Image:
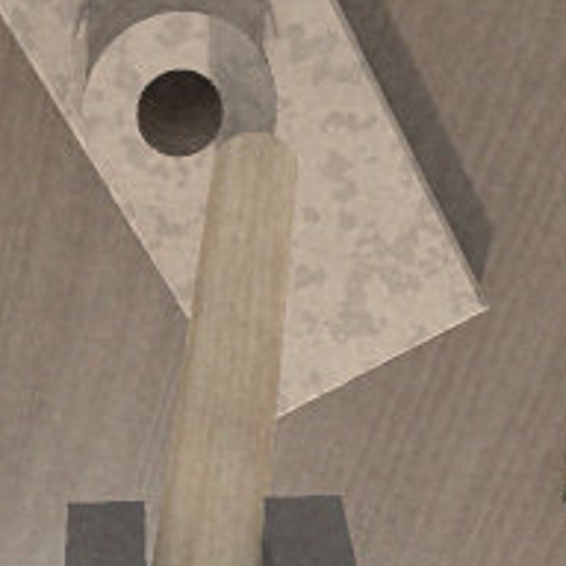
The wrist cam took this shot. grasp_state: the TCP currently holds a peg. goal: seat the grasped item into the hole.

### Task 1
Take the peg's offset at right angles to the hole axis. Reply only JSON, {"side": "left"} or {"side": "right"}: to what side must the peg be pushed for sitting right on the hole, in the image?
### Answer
{"side": "left"}

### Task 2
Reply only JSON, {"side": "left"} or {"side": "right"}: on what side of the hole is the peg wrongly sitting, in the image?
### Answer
{"side": "right"}

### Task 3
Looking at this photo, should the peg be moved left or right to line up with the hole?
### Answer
It should be moved left.

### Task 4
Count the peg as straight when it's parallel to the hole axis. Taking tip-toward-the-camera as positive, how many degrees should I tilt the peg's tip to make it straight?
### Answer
-16 degrees

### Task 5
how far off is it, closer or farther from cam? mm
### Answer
farther, 7.9 mm

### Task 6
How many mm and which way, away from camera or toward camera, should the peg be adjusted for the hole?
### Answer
7.9 mm toward the camera.

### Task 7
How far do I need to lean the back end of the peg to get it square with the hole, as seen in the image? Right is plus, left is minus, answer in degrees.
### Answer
11°

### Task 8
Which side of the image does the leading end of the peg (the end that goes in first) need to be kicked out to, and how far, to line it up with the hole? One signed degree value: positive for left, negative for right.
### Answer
11°
